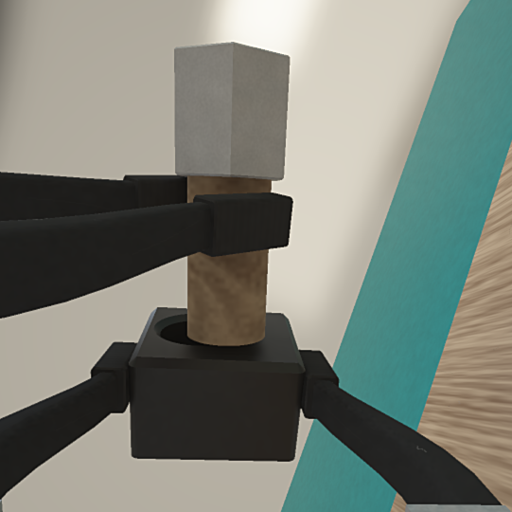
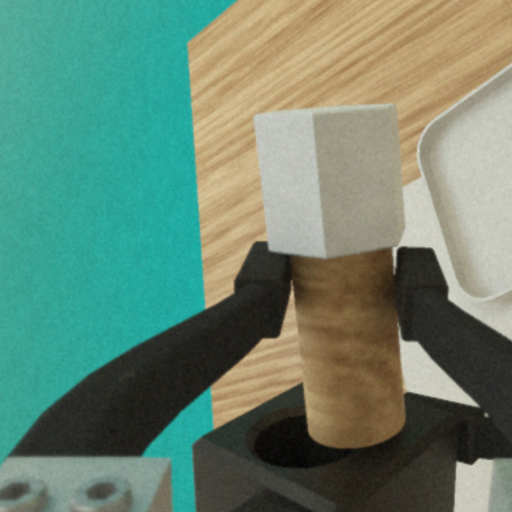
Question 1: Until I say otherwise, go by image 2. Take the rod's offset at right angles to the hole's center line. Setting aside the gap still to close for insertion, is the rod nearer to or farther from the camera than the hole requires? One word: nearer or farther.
farther

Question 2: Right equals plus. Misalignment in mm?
13 mm

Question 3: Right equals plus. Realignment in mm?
-13 mm

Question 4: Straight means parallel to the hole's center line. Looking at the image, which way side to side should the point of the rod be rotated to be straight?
Left

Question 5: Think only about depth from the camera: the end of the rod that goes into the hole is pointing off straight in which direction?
Toward the camera

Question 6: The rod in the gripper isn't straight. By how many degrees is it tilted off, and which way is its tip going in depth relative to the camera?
3°, tip toward the camera

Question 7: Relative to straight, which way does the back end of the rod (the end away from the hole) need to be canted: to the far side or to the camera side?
Camera side
